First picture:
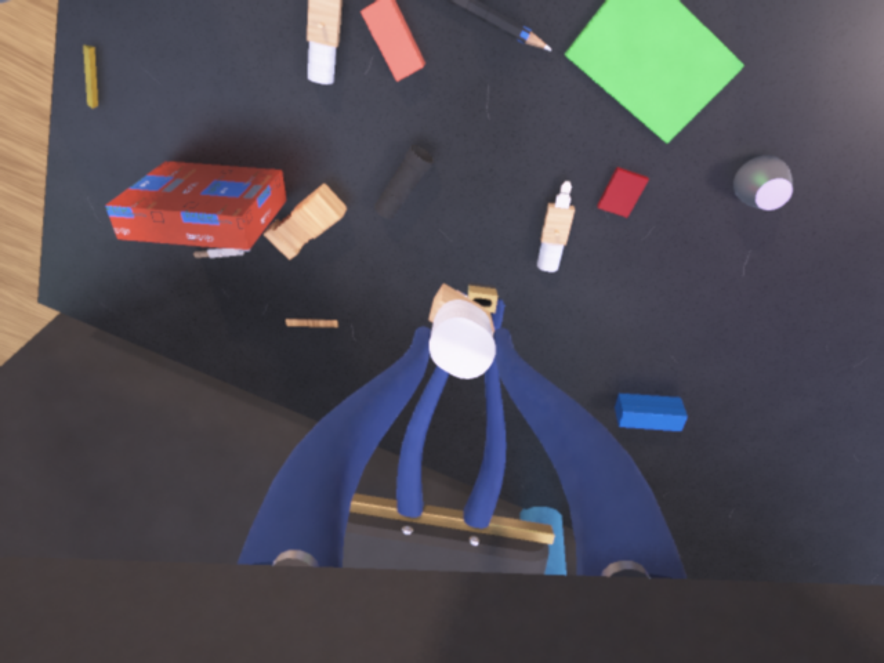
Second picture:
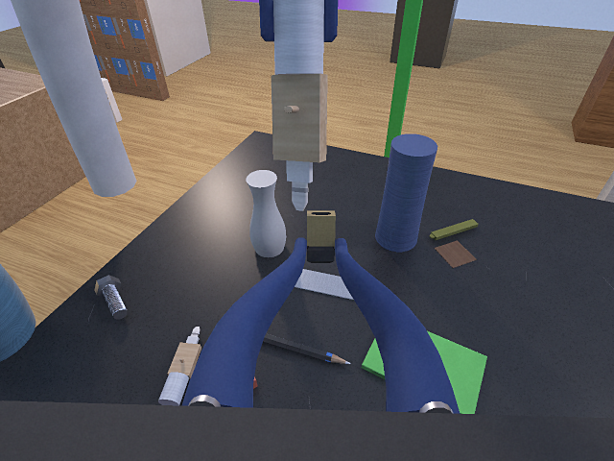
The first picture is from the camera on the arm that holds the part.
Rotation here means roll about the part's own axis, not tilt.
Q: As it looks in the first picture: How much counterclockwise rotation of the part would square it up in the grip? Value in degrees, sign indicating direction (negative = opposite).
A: 31
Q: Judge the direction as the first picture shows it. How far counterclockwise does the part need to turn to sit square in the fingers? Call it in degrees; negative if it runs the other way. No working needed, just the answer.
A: 31
